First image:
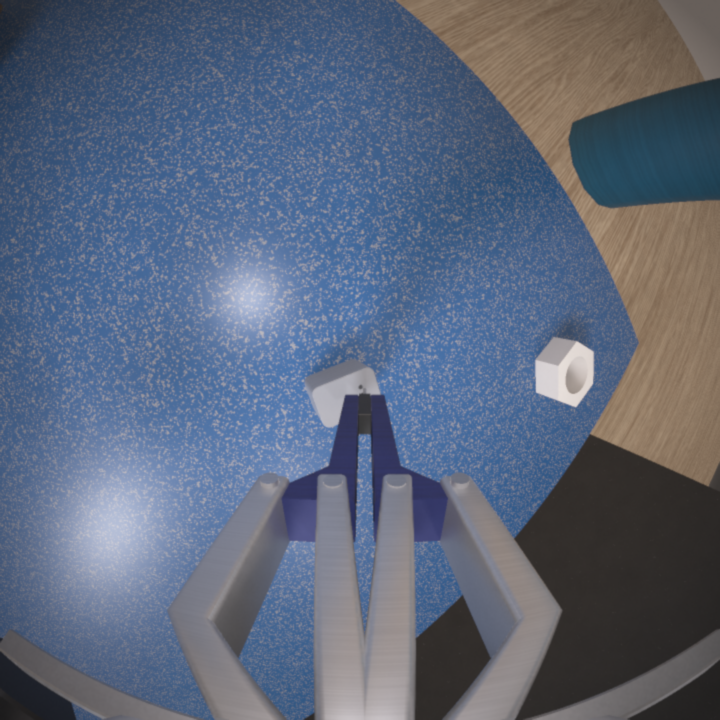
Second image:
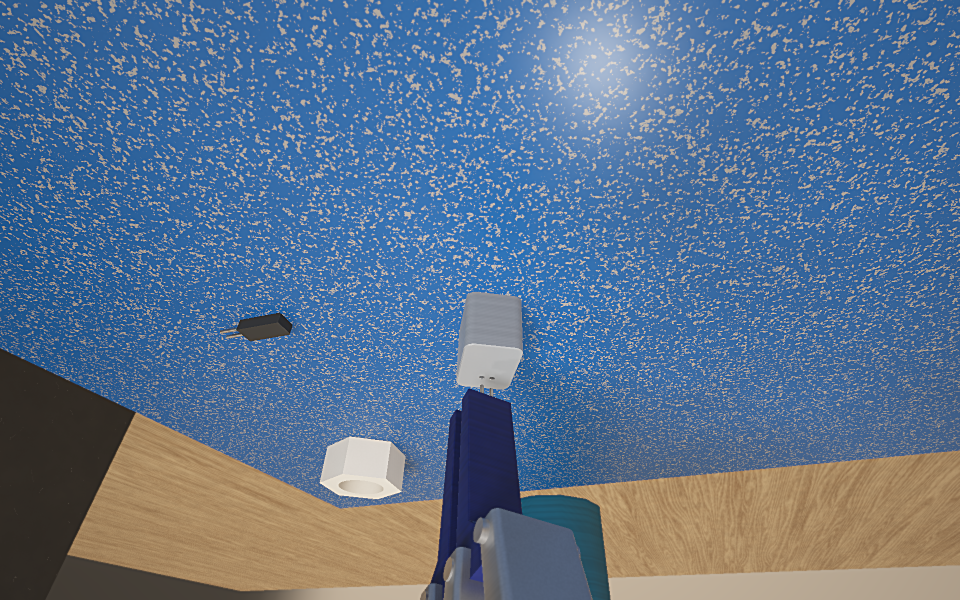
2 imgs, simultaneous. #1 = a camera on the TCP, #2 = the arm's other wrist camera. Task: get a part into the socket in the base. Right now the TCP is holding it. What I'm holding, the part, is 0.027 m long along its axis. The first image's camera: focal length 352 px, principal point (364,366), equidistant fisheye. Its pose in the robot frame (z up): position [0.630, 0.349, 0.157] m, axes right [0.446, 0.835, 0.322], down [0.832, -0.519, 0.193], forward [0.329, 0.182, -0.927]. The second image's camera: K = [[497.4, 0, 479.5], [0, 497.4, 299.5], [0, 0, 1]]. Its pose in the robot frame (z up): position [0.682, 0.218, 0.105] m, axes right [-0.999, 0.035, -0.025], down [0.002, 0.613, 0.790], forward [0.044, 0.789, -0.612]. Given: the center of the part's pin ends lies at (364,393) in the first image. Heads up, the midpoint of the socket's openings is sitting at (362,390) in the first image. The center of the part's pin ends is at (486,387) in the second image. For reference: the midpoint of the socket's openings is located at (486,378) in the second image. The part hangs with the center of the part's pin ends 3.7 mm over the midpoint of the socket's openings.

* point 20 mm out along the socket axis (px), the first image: (379,404)
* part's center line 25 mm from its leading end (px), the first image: (364,422)
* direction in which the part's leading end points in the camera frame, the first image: [0.00, -0.33, 0.94]
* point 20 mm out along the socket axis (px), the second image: (485,433)
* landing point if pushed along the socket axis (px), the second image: (486,378)
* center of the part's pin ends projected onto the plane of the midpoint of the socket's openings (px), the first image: (361,391)
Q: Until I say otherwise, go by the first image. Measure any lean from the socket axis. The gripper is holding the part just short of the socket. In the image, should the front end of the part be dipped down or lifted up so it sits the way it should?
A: down
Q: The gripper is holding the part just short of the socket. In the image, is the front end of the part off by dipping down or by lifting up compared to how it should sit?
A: up
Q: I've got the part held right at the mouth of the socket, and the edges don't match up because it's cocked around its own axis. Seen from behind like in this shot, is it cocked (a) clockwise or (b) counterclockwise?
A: a
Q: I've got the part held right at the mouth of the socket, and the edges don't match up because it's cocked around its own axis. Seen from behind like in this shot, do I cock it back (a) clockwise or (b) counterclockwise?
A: b
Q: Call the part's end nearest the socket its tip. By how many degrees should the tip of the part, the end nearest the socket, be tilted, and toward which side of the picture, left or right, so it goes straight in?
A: 19° to the left
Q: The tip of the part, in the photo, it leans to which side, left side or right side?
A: right
